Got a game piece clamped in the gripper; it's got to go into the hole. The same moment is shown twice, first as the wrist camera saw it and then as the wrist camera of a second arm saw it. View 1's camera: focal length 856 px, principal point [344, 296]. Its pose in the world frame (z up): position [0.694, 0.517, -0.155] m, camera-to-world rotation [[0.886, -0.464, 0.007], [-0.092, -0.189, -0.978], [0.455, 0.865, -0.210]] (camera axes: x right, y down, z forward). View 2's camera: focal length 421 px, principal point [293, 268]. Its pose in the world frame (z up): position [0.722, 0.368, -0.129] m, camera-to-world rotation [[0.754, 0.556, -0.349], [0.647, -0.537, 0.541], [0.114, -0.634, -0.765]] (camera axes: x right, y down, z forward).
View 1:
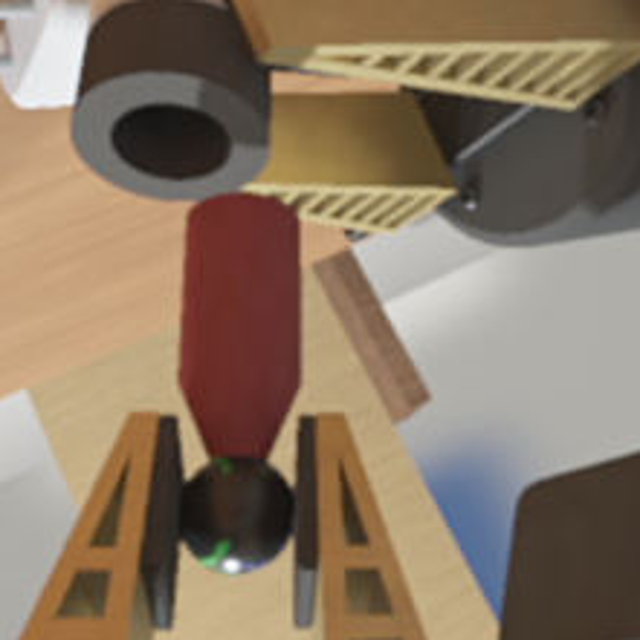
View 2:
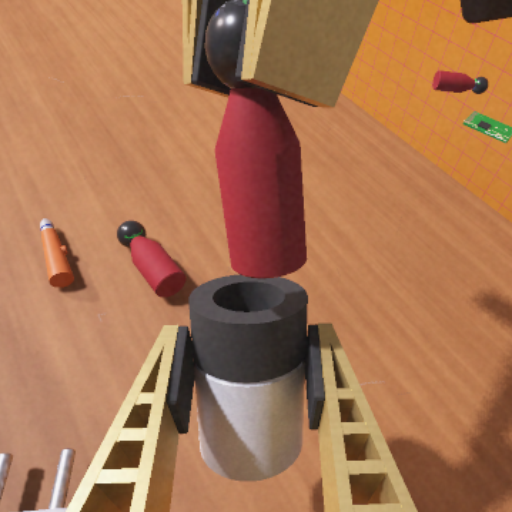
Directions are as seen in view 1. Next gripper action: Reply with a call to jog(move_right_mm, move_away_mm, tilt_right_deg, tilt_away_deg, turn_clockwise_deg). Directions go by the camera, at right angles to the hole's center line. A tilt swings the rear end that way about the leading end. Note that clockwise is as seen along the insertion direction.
jog(-10.1, -0.2, -1, -6, 0)
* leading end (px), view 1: [243, 218]
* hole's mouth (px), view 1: [171, 144]
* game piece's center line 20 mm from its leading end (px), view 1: [240, 362]
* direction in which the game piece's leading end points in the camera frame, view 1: [-0.03, -0.92, 0.40]
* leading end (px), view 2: [269, 262]
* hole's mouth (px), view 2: [249, 295]
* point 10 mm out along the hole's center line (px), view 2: [248, 254]
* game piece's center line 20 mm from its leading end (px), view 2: [259, 161]
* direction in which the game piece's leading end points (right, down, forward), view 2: [0.07, 0.90, 0.42]
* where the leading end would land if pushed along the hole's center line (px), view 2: [269, 313]
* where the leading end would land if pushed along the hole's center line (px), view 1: [246, 151]

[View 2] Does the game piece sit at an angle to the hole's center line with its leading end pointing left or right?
right

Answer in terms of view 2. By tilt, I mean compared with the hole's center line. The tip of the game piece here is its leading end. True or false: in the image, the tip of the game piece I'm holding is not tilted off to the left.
True
